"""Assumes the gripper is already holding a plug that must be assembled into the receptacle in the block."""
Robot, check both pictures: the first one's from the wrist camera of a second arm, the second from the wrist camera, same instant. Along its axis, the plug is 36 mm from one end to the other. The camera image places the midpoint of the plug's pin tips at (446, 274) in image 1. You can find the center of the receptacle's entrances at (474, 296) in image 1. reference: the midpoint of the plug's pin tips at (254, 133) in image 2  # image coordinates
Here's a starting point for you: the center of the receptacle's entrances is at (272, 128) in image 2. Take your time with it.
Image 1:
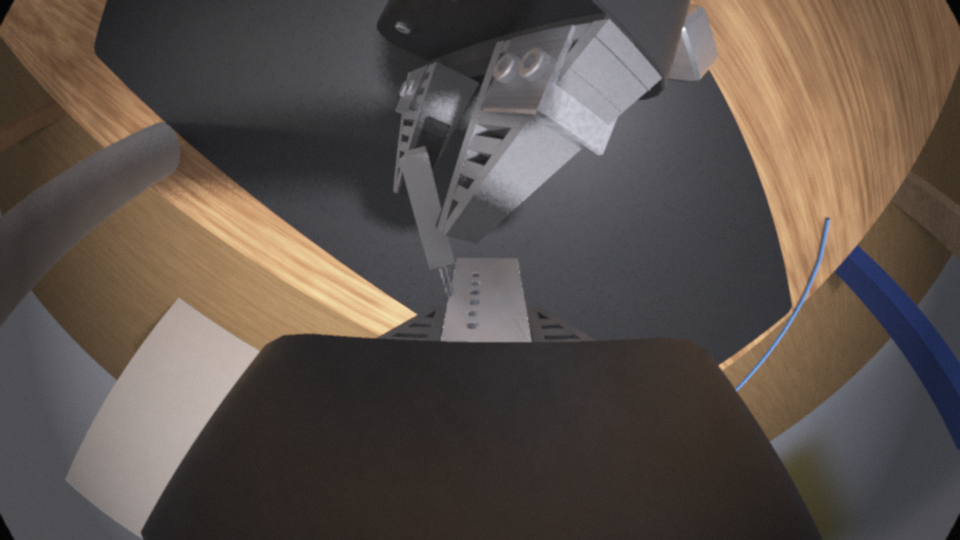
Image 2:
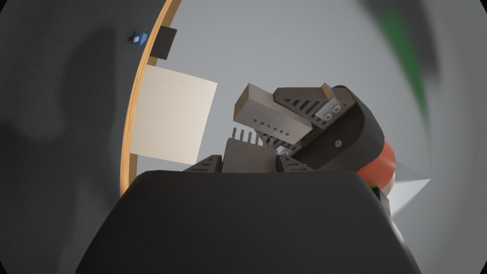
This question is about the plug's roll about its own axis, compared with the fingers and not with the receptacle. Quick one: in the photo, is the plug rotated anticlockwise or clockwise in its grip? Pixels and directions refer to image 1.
It's rotated clockwise in its grip.
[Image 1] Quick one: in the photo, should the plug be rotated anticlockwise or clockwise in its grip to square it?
It should be rotated anticlockwise in its grip.
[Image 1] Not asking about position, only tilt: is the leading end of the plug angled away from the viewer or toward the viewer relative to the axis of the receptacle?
toward
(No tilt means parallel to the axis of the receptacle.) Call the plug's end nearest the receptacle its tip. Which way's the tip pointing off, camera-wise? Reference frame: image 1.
Toward the camera.
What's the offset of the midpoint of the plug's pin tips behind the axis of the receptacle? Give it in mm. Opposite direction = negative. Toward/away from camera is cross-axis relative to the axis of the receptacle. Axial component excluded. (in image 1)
9.4
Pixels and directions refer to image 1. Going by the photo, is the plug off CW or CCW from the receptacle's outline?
It's off 11° CCW.
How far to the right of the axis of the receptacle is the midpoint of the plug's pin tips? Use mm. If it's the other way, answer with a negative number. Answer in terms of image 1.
-7.4
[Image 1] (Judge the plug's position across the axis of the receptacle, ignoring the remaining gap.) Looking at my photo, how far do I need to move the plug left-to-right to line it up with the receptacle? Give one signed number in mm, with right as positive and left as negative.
+7.4 mm
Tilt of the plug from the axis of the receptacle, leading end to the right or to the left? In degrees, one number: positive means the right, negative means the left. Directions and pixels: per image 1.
11
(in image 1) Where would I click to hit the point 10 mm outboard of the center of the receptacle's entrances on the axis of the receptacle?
(473, 263)
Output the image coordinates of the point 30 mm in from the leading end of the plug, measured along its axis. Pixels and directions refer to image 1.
(420, 172)
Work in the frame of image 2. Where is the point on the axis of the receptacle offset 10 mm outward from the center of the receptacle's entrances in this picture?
(273, 140)
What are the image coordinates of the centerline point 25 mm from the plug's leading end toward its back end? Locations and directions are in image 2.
(249, 169)
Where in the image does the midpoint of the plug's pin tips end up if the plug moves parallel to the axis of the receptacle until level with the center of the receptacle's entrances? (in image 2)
(254, 130)
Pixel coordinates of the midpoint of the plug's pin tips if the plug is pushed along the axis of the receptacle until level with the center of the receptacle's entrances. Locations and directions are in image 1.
(447, 280)
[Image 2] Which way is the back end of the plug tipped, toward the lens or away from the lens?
Away from the lens
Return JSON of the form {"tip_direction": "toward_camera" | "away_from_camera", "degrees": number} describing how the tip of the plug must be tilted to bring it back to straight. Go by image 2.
{"tip_direction": "away_from_camera", "degrees": 9}
